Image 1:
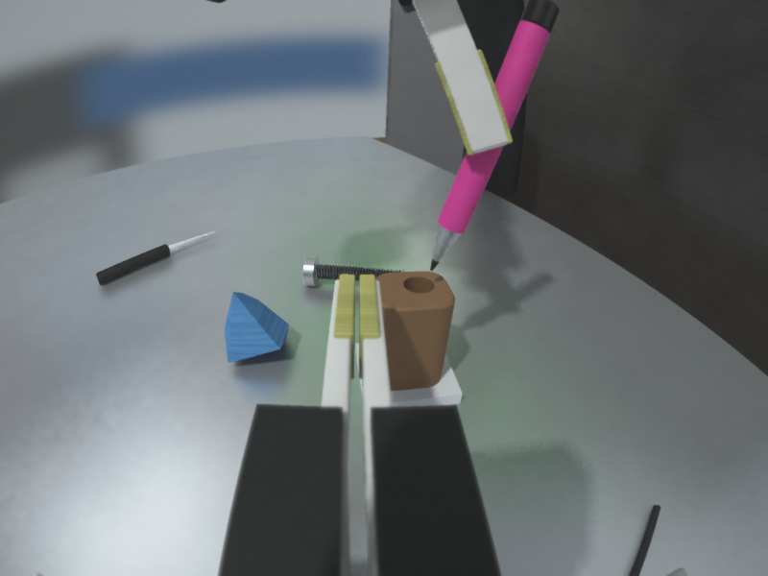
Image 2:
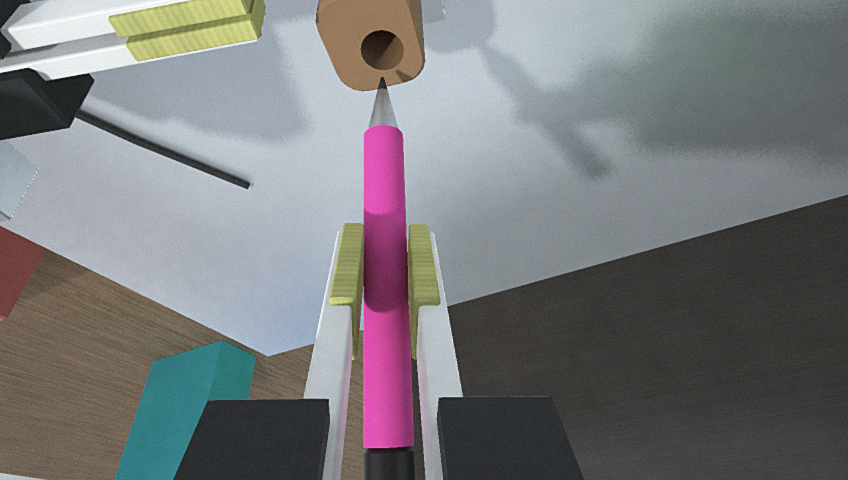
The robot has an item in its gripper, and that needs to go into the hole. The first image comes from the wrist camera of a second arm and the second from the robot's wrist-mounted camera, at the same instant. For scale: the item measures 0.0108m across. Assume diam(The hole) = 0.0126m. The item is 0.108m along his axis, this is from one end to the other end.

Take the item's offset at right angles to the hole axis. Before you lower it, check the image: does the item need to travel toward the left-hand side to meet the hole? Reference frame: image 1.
Yes
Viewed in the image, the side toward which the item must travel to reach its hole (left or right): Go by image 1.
Left
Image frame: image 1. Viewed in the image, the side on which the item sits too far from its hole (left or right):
Right
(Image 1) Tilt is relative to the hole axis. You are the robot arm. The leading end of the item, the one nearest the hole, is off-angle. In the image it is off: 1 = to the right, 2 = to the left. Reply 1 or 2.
2
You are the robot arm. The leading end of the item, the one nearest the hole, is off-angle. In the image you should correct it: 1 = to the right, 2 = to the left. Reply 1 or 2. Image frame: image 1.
1
